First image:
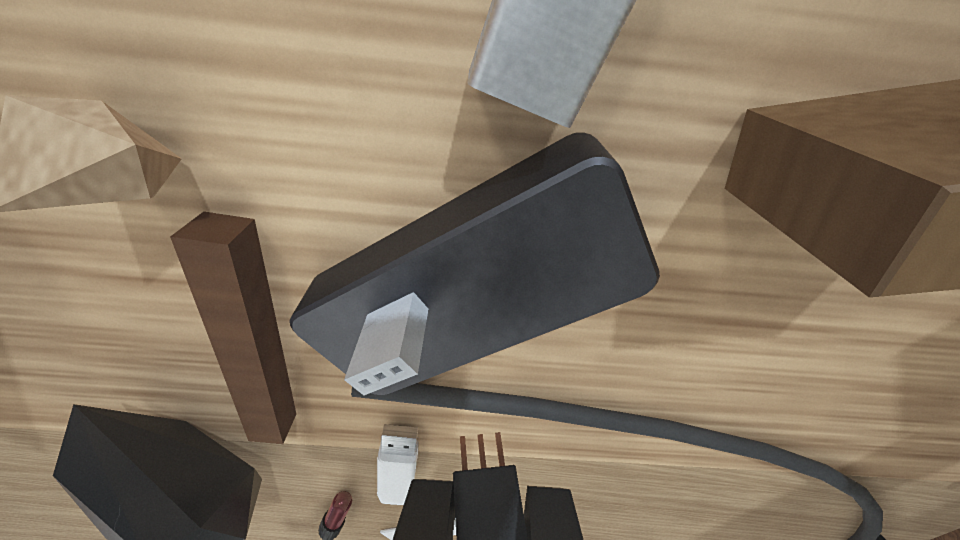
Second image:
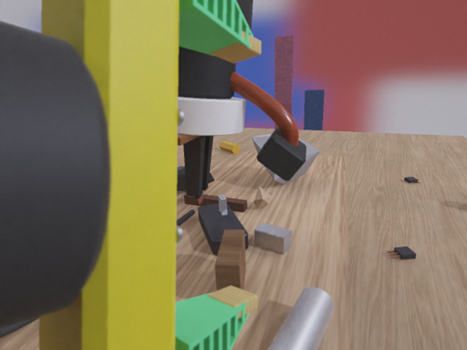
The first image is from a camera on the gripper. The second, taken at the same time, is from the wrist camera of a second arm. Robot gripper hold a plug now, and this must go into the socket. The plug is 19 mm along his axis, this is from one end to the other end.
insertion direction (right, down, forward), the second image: [0.05, 0.94, 0.33]
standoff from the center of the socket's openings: 0.002 m
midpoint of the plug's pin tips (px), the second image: (201, 202)
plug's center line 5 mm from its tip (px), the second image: (199, 197)
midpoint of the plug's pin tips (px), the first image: (480, 435)
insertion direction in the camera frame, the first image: [0.01, -0.60, 0.80]
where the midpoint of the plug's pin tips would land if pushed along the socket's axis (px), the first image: (480, 427)
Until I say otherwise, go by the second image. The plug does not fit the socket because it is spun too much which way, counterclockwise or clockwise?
clockwise
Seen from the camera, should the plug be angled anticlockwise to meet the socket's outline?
Yes
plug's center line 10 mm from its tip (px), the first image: (486, 492)
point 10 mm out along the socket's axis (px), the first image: (366, 430)
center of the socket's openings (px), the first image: (380, 377)
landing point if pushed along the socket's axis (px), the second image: (201, 203)
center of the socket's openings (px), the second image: (222, 197)
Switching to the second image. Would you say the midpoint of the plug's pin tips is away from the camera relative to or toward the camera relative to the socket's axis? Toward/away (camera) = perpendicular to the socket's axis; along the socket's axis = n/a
toward
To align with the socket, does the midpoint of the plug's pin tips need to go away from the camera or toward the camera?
away
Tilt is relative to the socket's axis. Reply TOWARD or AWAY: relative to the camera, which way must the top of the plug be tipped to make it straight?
AWAY
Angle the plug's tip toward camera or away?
toward
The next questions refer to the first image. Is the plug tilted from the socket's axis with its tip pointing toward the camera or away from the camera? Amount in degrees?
9.9° toward
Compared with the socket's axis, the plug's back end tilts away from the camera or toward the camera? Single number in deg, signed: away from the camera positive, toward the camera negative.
9.9
